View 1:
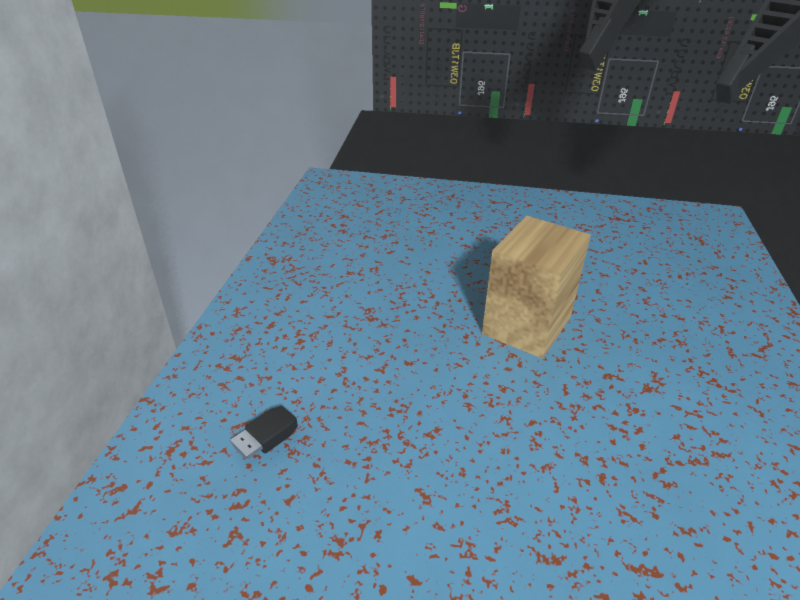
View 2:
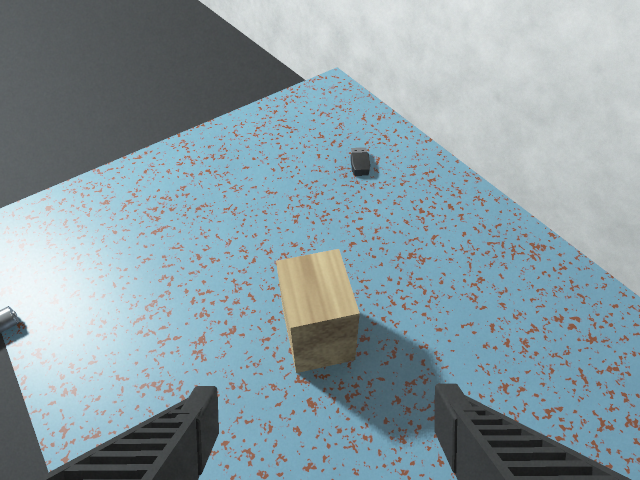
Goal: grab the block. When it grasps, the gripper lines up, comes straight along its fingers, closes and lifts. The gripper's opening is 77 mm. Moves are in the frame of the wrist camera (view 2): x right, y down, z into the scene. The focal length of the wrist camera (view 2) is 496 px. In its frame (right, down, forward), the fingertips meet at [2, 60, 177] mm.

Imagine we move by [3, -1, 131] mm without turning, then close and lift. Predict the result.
It's held firmly, and lifts cleanly.

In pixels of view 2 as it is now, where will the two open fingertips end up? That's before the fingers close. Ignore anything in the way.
[266, 337] and [390, 335]

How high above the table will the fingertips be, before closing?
31 mm

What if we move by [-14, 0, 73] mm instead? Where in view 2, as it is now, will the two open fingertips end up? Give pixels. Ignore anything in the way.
[219, 360] and [372, 359]

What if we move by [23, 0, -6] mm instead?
[282, 415] and [505, 413]
